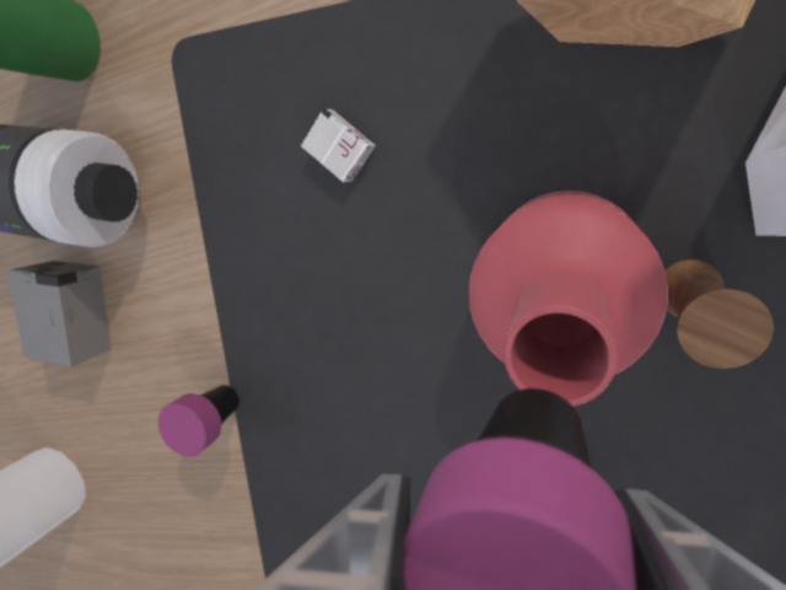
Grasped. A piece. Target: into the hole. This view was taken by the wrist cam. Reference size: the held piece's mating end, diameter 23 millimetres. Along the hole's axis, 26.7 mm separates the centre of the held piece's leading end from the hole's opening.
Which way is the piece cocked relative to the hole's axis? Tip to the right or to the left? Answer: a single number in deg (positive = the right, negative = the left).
1
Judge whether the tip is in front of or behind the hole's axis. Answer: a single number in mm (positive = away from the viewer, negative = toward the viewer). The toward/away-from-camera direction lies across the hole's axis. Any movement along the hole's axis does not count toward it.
5.3
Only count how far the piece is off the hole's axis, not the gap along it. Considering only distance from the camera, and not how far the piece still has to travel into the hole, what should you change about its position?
Move it closer to the camera
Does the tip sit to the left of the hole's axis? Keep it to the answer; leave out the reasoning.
Yes
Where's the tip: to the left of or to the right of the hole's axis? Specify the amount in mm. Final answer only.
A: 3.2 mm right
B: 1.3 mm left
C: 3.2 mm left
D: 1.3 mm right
C
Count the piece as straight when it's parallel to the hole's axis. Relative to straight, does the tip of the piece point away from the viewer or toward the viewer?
toward
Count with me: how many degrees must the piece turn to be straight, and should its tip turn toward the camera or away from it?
6 degrees, away from the camera.
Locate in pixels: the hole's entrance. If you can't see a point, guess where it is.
(558, 357)
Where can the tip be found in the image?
(536, 426)
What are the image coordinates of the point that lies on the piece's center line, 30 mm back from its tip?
(519, 534)
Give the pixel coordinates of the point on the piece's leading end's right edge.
(582, 434)
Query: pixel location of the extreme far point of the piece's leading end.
(533, 461)
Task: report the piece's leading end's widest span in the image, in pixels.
91 px
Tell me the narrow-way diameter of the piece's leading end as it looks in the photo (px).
72 px
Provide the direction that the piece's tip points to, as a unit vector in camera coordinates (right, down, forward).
[0.34, -0.35, 0.88]
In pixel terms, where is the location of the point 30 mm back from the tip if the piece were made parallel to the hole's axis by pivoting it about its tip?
(524, 519)
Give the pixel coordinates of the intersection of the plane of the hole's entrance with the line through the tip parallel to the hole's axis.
(543, 375)
